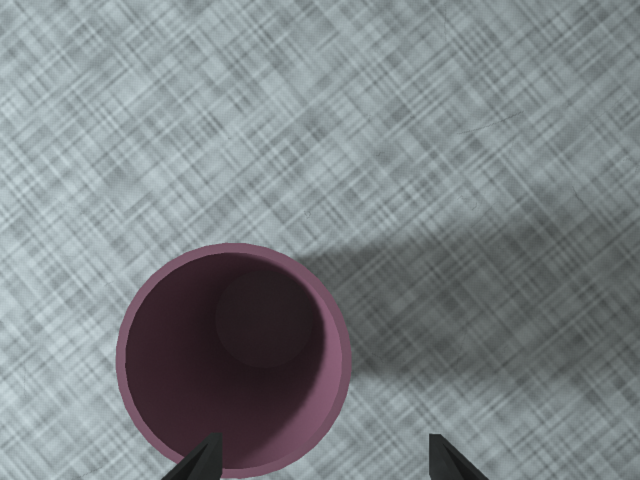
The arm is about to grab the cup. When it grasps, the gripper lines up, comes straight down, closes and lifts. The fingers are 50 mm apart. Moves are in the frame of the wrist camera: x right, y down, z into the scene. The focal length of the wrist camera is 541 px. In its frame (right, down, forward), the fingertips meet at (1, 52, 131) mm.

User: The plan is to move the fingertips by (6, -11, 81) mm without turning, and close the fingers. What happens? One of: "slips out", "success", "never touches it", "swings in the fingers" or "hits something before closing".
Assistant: success
